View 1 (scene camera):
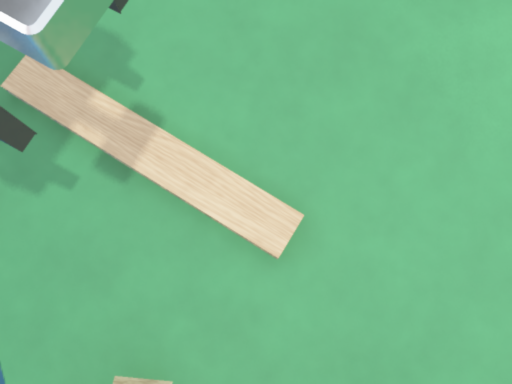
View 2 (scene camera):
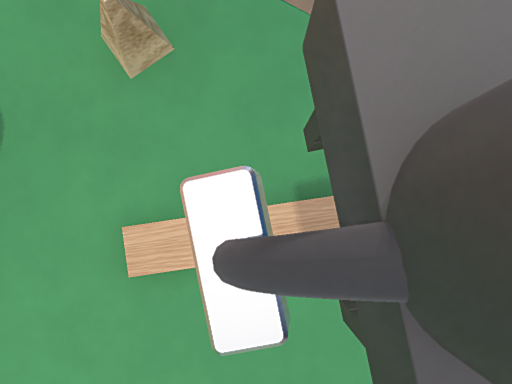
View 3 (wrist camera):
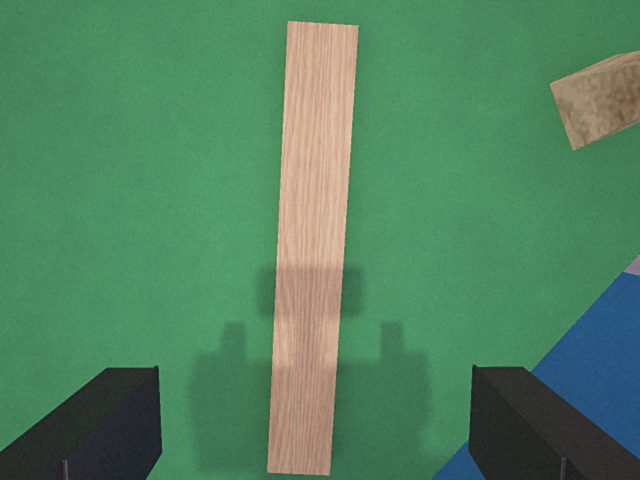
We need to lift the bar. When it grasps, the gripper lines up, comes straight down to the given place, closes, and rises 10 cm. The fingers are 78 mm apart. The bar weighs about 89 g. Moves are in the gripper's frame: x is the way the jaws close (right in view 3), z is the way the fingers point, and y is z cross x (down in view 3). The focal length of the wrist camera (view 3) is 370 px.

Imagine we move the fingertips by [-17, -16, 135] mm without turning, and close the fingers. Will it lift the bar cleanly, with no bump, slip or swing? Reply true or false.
true
